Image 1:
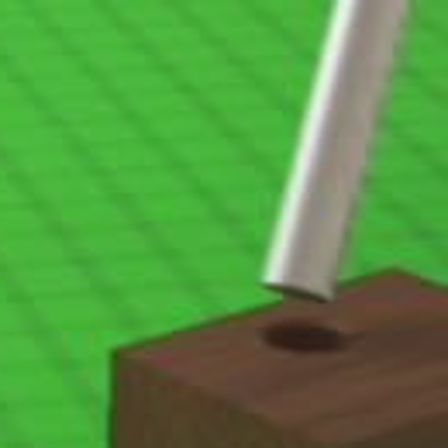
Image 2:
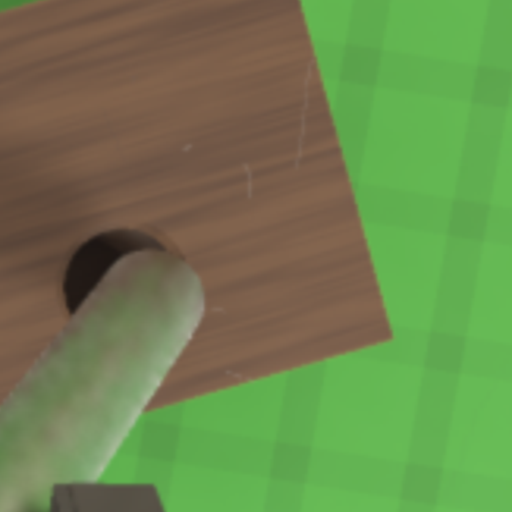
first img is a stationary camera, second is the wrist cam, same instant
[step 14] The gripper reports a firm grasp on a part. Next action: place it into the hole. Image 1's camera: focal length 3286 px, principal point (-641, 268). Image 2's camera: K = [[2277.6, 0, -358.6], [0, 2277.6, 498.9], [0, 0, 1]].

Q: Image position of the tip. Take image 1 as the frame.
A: (295, 292)
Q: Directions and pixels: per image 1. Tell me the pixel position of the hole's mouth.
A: (308, 335)
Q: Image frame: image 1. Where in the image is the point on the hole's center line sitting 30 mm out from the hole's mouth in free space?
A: (319, 98)
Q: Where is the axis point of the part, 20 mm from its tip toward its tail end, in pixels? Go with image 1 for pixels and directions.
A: (336, 134)
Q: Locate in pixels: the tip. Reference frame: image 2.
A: (152, 299)
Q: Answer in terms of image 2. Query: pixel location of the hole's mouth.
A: (123, 286)
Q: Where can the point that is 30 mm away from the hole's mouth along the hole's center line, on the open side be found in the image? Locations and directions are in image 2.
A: (210, 269)
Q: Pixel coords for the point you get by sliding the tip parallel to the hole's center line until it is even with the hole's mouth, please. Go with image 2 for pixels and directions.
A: (138, 301)
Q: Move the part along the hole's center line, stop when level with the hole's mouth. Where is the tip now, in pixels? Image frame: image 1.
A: (293, 333)
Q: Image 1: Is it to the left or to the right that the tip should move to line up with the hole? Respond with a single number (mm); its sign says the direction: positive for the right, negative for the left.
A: 1.8
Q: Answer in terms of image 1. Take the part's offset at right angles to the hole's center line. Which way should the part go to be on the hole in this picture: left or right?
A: right
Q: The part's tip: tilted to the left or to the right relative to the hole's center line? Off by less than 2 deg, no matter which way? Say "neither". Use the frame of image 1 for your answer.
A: Left
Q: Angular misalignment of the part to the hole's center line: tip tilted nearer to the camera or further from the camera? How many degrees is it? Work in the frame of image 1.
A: 30 deg nearer
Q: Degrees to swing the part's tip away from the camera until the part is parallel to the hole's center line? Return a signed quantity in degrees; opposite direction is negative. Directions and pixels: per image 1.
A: 30
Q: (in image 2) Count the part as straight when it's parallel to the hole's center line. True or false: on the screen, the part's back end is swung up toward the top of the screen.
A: False
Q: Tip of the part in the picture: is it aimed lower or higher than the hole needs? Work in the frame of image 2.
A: higher
